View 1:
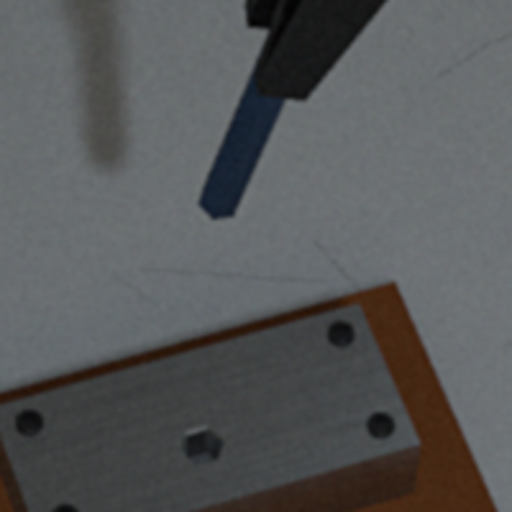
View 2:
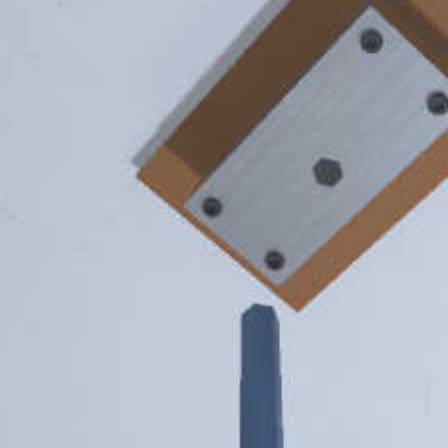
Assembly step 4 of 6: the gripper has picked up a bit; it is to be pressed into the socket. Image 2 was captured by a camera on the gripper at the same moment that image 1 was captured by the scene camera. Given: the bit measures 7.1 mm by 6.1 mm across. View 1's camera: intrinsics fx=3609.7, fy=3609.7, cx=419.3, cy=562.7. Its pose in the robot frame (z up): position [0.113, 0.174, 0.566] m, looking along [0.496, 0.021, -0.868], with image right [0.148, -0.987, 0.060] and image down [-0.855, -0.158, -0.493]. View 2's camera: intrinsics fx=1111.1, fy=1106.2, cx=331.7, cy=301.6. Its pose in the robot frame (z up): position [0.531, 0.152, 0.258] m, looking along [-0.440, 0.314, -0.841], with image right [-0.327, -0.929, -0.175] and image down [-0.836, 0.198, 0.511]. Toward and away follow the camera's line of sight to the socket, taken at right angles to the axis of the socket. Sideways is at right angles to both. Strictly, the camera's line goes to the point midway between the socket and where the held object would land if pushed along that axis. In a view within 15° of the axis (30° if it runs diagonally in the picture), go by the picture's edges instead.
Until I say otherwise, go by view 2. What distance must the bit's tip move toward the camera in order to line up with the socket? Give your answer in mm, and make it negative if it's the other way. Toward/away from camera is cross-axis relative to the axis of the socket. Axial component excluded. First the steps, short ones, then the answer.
View 2: tip at (260, 316), socket at (327, 172)
View 1: tip at (218, 202), socket at (202, 445)
Let g be the gap along the axis, d the offset away from view 2's camera, and s the offset to the right in view 2
s ≈ -0.8 mm
In view 2 it looks 28.8 mm out along the axis: 0.45 g + 0.89 d = 28.8
In view 1 it looks 38.9 mm out along the axis: 0.52 g - 0.54 d - 0.66 s = 38.9
Solving: g = 70.4 mm, d = -3.2 mm
Answer: -3.2

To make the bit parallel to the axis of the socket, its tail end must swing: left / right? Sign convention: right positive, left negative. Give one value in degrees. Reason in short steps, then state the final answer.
Tip at (260, 316)
30 mm back along its center line: (261, 427)
If it were straight, that would be at (216, 415)
The difference has a component of 46.3 px right
At about 6.28 px/mm, that's 46.3 / 6.28 = 7.4 mm
Its tail end leans asin(7.4 / 30) = 14° that way, so its tip points left
Answer: -14
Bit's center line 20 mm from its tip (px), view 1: (241, 149)
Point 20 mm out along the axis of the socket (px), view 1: (203, 385)
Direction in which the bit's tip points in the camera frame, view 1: [-0.23, 0.32, 0.92]
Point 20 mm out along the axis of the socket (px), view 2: (311, 210)
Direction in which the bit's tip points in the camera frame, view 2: [-0.06, -0.58, 0.81]
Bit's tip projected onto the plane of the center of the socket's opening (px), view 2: (329, 160)
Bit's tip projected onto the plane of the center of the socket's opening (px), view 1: (213, 433)

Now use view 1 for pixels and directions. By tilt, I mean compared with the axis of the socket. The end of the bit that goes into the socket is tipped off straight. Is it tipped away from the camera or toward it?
away

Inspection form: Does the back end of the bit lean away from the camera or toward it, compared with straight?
The back end leans 10° toward the camera.

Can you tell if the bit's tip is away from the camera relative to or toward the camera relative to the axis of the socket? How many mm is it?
Away, 2.6 mm

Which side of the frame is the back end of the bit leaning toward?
Right
